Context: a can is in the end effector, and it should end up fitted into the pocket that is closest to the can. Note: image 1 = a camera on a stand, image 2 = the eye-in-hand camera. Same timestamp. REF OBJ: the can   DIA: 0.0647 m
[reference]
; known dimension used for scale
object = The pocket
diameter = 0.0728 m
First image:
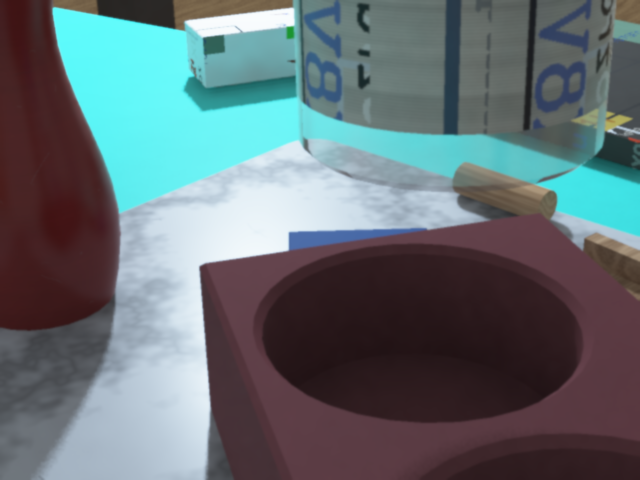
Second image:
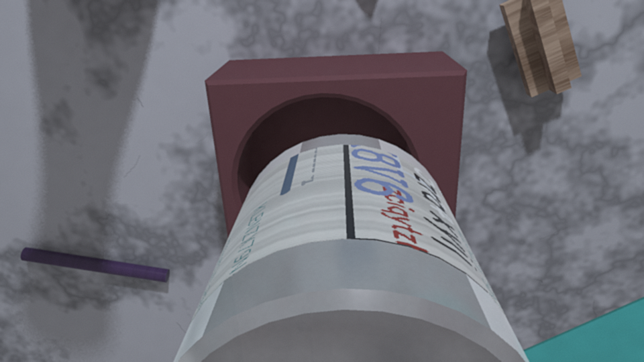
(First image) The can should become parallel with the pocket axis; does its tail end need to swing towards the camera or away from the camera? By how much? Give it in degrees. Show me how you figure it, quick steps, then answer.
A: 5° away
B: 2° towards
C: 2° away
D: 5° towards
Leading end at [448, 139]
20 mm back along its center line: [450, 48]
If it were straight, that would be at [451, 49]
The difference has a component of 1.1 px away from the camera
At about 1.39 px/mm, that's 1.1 / 1.39 = 0.8 mm
Its tail end leans asin(0.8 / 20) = 2° that way, so its leading end points towards the camera
So: B
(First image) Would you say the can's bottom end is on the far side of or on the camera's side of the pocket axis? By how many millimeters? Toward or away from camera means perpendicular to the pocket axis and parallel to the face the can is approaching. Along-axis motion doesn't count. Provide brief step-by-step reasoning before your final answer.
The first image: leading end at [448, 139], pocket at [421, 320]
The second image: leading end at [343, 230], pocket at [326, 187]
Let g be the gap along the axis, d the offset away from the first image's camera, and s the offset to the right in the first image
s ≈ 4.7 mm
In the first image it looks 39.0 mm out along the axis: 0.85 g + 0.52 d - 0.01 s = 39.0
In the second image it looks 13.5 mm out along the axis: 0.42 g - 0.87 d + 0.27 s = 13.5
Solving: g = 42.1 mm, d = 6.3 mm
So: Far side, 6.3 mm
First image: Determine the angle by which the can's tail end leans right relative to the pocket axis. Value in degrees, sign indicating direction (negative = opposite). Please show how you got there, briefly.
Leading end at [448, 139]
20 mm back along its center line: [450, 48]
If it were straight, that would be at [451, 49]
The difference has a component of 1.4 px left
At about 4.86 px/mm, that's 1.4 / 4.86 = 0.3 mm
Its tail end leans asin(0.3 / 20) = 1° that way, so its leading end points right
So: -1
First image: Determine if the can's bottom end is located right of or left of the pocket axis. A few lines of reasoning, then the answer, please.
Leading end at [448, 139], pocket at [421, 320]
Gap along the axis ≈ 41.8 mm
Pushed straight in, it lands at [442, 307]
Its miss has a component of 20.6 px right
Scale that way ≈ 4.36 px/mm
Offset = 20.6 / 4.36 = 4.7 mm
So: Right
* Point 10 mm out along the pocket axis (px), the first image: [422, 282]
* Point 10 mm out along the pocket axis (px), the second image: [325, 197]
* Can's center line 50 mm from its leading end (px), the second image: [346, 337]
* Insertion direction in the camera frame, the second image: [0.03, -0.41, 0.91]
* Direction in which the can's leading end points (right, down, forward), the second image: [0.03, -0.37, 0.93]
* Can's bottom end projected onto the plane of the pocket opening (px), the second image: [342, 177]
